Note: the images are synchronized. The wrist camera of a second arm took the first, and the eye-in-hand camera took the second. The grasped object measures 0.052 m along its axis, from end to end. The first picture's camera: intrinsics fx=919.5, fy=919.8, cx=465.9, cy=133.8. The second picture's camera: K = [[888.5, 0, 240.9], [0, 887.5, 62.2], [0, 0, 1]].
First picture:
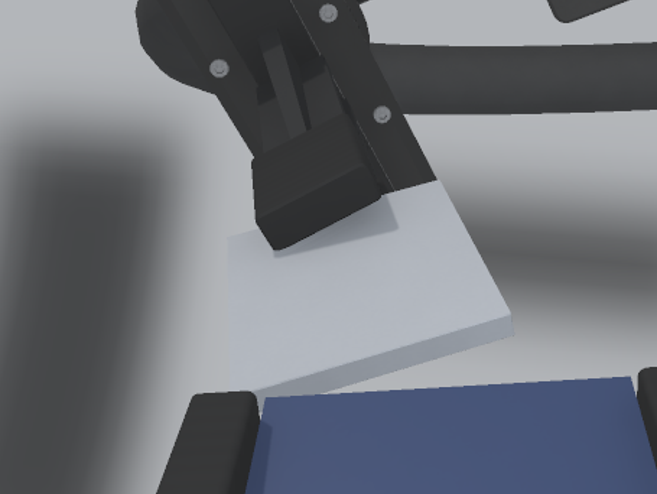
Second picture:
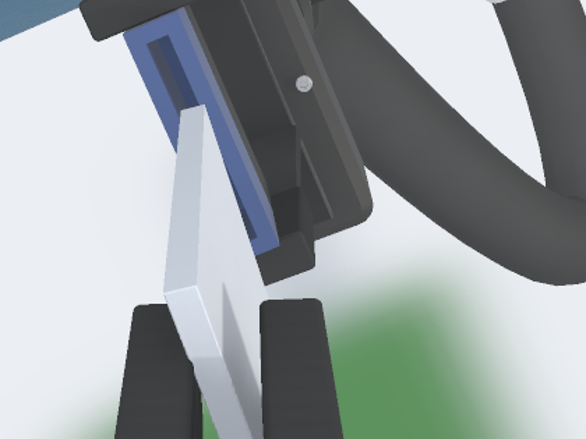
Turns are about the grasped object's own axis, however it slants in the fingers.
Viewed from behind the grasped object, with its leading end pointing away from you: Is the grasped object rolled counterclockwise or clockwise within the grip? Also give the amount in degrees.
Counterclockwise, 14°
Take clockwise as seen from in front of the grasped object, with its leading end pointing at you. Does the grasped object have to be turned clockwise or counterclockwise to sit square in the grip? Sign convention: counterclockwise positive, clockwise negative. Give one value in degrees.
14
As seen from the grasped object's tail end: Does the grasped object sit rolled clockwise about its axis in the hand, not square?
No
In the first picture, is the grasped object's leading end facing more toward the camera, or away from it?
Toward
